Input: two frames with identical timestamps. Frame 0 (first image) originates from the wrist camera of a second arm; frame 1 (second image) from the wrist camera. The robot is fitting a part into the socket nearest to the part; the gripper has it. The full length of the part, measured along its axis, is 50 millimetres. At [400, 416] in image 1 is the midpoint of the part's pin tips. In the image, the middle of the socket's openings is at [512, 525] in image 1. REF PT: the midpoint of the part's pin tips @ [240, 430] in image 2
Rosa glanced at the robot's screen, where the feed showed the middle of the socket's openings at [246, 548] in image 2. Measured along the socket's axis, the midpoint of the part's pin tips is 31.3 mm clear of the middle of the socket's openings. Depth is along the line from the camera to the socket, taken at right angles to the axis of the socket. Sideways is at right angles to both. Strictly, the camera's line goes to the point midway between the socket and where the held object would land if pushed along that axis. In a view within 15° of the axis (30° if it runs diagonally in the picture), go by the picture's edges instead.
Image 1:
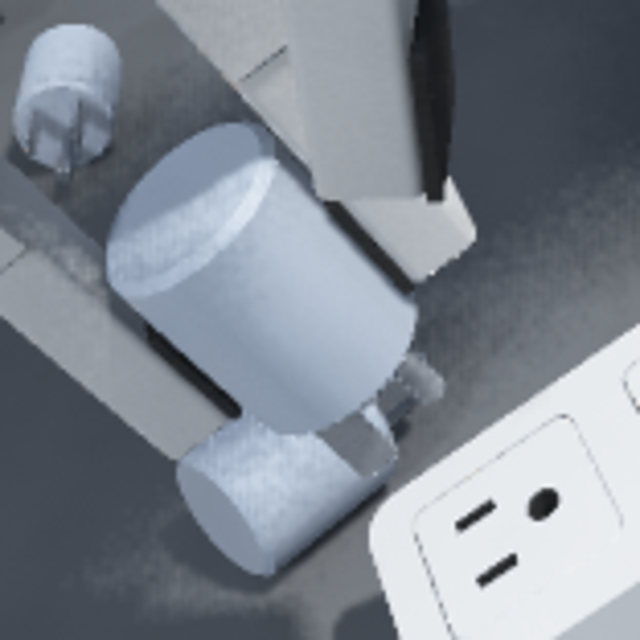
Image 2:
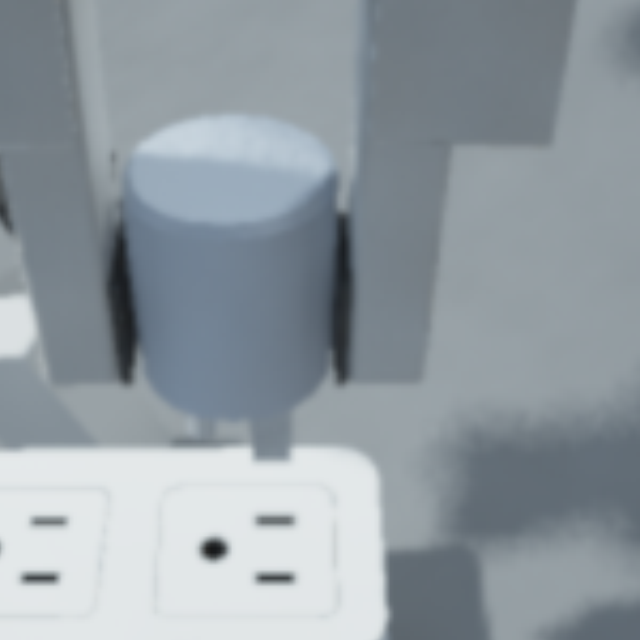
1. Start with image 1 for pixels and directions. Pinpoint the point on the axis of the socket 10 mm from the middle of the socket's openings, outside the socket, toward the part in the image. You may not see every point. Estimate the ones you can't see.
[478, 492]

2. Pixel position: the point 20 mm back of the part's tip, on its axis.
[318, 336]

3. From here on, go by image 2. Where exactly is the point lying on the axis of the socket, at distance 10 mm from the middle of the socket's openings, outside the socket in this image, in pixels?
[244, 514]

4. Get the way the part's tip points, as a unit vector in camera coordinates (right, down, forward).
[-0.01, 0.62, 0.79]

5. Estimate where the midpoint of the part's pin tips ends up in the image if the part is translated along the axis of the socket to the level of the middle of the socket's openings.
[247, 548]

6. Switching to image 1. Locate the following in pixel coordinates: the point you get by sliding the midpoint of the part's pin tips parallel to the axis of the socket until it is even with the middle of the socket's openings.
[512, 525]
